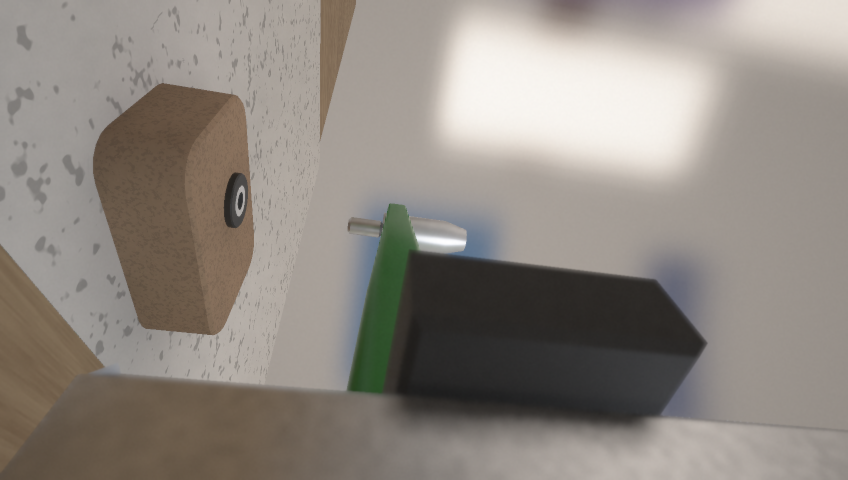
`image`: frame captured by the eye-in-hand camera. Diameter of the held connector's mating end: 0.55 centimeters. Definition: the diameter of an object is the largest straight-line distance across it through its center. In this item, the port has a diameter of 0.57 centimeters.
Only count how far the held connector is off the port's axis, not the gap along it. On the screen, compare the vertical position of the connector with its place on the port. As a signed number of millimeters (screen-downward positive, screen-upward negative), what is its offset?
+3 mm
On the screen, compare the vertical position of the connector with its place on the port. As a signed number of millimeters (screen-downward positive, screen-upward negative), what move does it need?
-3 mm
